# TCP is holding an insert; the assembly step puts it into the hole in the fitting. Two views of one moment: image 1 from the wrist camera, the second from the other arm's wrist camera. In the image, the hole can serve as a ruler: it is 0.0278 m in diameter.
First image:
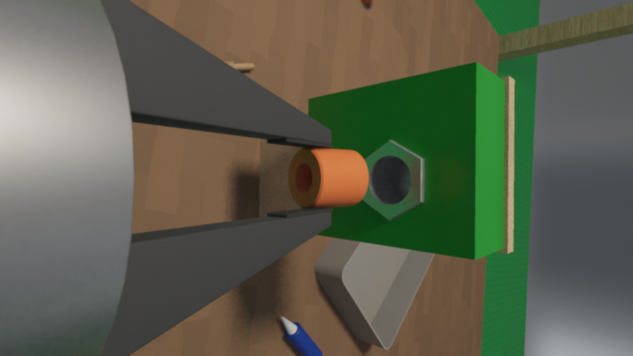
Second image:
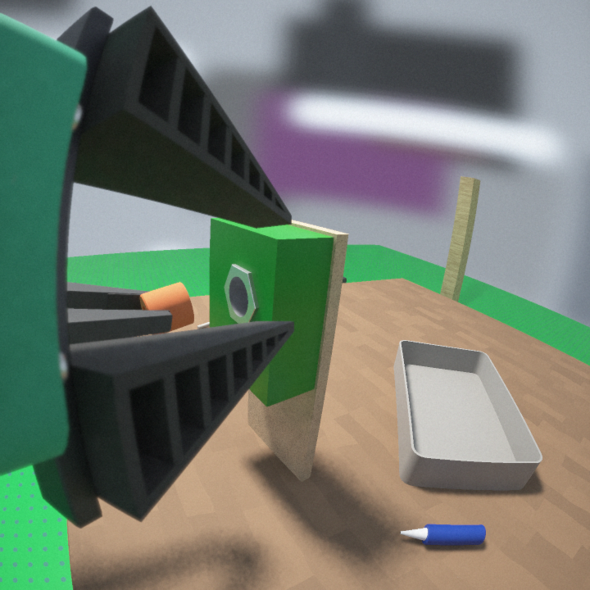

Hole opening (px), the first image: (389,180)
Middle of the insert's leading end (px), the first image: (348,177)
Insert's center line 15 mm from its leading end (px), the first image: (324,177)
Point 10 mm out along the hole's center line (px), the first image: (378,180)
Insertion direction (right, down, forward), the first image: [0.70, 0.02, 0.72]
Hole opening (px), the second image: (238,296)
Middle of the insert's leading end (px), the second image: (185,303)
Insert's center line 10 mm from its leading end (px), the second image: (171,307)
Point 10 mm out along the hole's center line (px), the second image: (224,298)
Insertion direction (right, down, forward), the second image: [0.79, -0.14, 0.59]
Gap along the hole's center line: 37 mm
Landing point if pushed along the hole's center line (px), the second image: (237,295)
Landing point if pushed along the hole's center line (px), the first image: (390,179)
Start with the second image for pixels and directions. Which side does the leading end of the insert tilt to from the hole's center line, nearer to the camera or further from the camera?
Nearer
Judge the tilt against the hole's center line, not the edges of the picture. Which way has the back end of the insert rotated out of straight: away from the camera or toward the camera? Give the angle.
Away from the camera, 3°
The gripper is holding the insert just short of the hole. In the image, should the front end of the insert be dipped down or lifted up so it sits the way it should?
down
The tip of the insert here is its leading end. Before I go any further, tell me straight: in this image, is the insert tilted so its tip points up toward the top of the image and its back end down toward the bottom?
Yes
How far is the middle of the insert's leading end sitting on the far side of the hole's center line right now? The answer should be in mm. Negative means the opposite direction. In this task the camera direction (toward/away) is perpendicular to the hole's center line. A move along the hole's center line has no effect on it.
0
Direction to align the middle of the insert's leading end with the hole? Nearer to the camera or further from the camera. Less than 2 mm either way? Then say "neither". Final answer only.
neither
